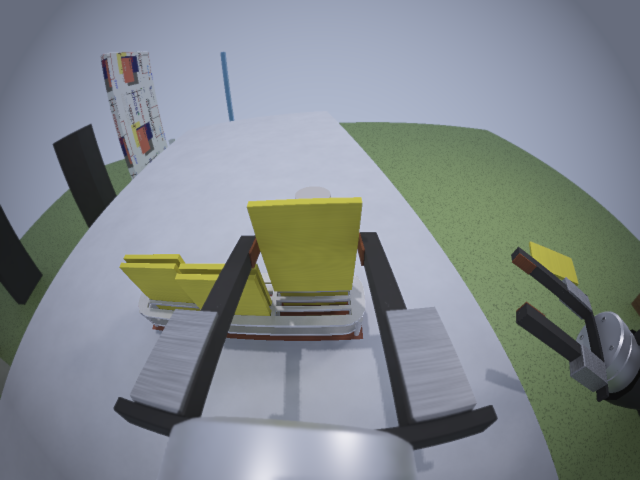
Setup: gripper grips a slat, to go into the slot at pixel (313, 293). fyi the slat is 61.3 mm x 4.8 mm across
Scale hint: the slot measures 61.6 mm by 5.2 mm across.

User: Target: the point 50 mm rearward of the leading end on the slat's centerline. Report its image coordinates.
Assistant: [308, 248]

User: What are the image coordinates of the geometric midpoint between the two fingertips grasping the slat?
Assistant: [308, 241]

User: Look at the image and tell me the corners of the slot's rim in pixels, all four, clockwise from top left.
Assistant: [277, 291], [349, 289], [349, 294], [276, 296]

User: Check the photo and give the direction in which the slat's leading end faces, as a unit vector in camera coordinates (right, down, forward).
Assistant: [0.03, 0.66, 0.75]

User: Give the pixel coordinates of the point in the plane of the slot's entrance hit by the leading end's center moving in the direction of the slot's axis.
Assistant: [313, 297]

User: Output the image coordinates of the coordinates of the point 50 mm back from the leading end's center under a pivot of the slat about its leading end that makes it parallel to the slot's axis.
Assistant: [308, 248]

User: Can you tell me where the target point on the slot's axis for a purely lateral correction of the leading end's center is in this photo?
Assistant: [312, 284]

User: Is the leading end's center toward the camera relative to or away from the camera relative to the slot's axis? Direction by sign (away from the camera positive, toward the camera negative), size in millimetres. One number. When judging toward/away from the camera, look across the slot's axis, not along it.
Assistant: -3.8

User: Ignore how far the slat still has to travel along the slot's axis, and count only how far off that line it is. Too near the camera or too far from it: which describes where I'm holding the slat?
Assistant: Too near the camera.
